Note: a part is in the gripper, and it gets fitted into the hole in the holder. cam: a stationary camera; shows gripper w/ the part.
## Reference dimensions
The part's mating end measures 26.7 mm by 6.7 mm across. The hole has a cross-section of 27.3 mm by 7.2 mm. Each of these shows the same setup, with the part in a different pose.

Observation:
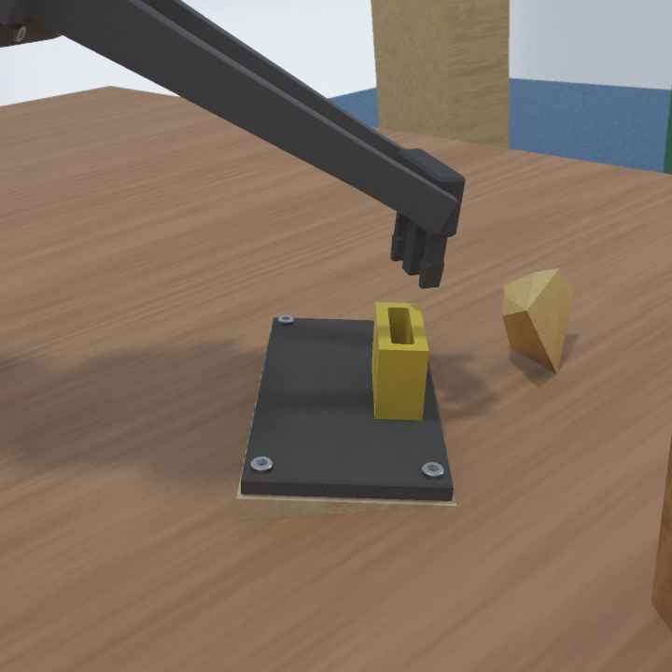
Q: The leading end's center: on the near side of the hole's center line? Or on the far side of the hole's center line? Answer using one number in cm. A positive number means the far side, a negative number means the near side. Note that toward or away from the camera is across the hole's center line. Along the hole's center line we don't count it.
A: 1.6

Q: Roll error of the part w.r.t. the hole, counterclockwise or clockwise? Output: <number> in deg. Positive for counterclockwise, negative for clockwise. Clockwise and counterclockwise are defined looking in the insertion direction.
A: 23

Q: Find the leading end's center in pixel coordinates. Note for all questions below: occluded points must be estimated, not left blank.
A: (414, 272)

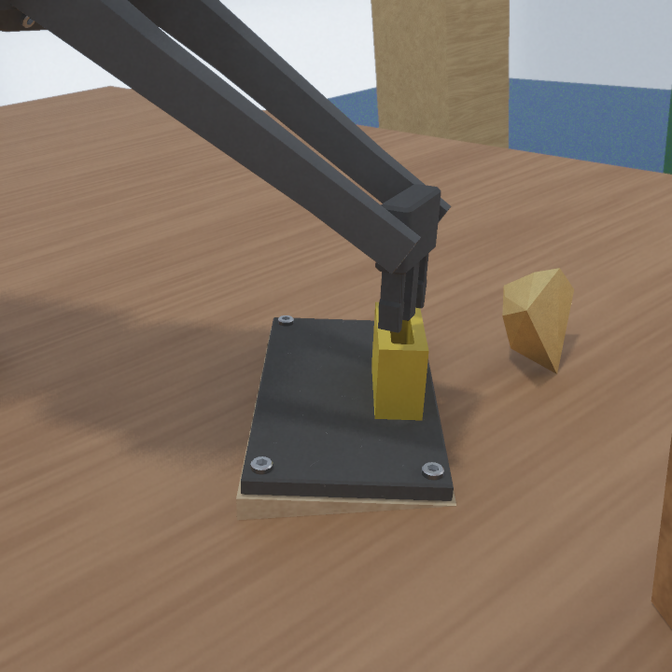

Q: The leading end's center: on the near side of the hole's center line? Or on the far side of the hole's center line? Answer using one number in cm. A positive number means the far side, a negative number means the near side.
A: -1.2

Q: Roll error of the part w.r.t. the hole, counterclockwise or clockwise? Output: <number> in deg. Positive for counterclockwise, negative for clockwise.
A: -23

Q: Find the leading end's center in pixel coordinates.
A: (401, 316)

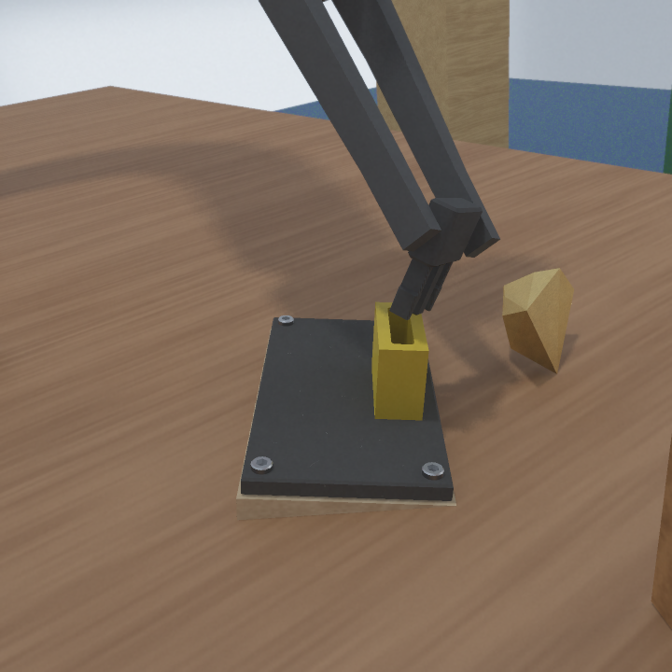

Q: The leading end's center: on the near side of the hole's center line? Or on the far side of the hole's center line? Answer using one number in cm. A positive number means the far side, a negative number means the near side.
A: 0.2

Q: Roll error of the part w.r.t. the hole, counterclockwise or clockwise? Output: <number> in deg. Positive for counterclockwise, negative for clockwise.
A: -28

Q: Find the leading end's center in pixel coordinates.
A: (410, 310)

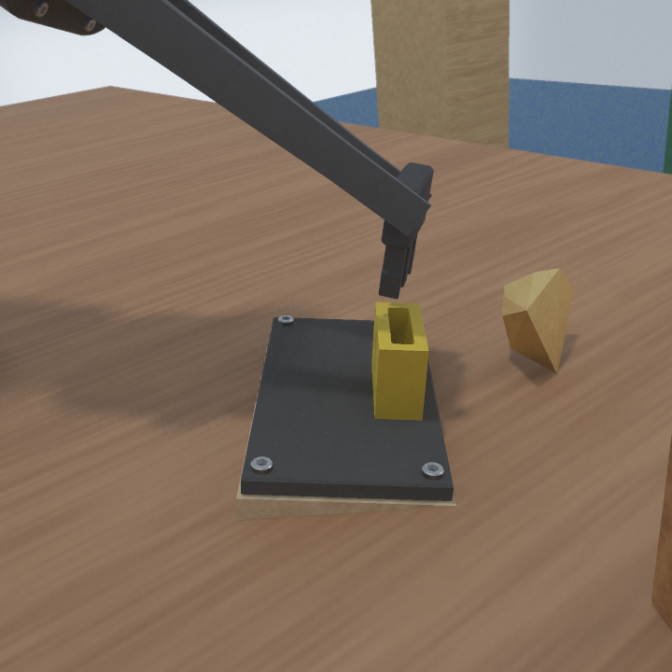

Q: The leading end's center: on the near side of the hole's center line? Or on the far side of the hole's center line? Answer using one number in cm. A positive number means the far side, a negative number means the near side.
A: 1.7

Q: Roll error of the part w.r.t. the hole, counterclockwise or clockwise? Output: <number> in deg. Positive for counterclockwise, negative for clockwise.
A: -15

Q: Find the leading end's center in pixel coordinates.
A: (395, 283)

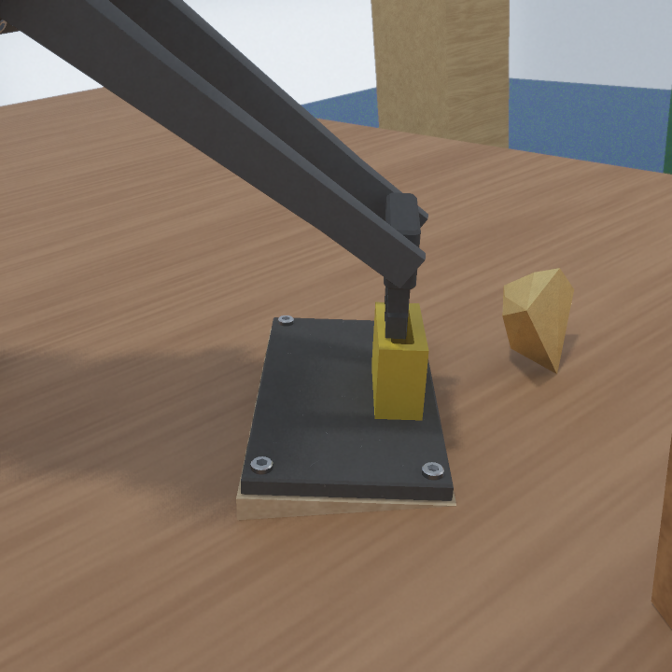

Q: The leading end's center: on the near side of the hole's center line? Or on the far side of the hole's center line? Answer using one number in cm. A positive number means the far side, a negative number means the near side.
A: 0.1

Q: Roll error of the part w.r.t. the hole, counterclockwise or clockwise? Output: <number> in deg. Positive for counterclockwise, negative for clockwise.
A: -2

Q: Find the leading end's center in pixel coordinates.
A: (394, 319)

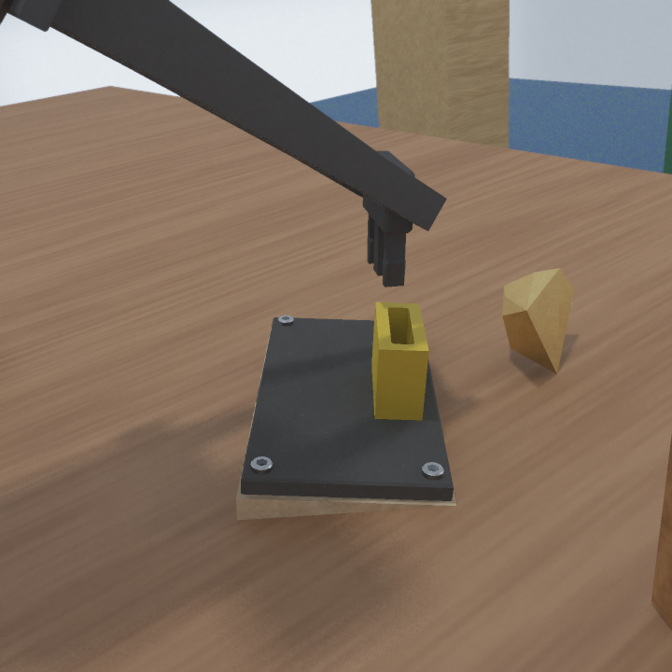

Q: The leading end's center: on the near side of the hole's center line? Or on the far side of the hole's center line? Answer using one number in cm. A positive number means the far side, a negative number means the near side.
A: 1.5

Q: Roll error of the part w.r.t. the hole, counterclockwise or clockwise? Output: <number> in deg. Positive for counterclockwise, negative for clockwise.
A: 13

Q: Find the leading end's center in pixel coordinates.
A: (384, 273)

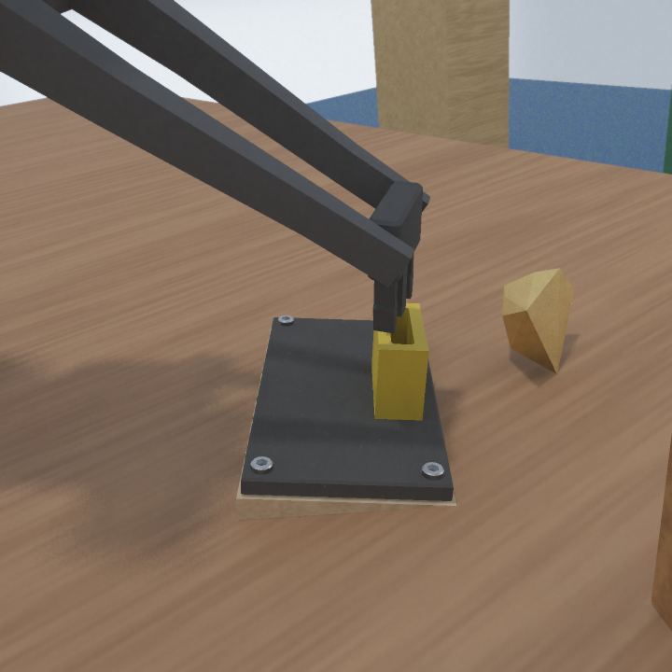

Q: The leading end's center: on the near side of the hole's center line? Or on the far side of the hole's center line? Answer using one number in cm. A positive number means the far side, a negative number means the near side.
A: -0.6

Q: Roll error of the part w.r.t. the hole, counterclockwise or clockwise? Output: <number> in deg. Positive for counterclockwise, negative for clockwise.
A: -17

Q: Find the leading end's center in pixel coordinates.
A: (393, 312)

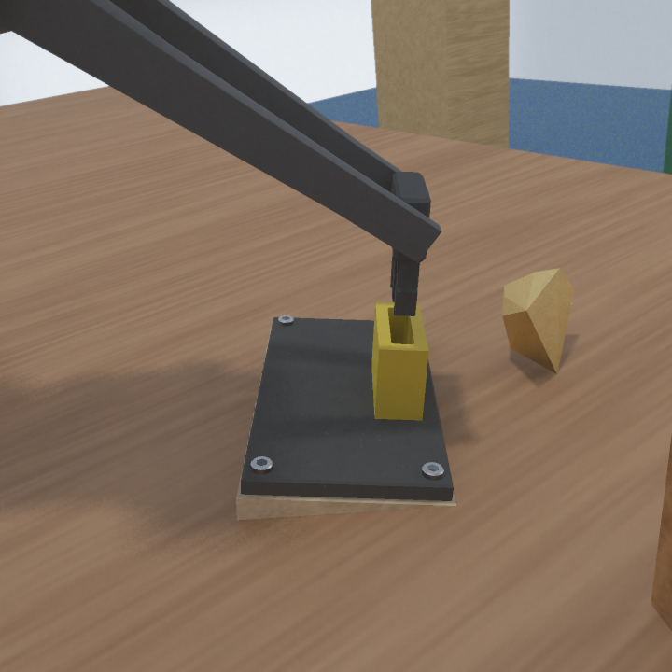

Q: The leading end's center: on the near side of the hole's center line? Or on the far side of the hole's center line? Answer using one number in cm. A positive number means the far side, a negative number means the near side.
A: 0.0

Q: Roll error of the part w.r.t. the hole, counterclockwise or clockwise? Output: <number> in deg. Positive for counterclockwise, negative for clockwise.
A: 0

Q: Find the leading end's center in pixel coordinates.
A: (402, 300)
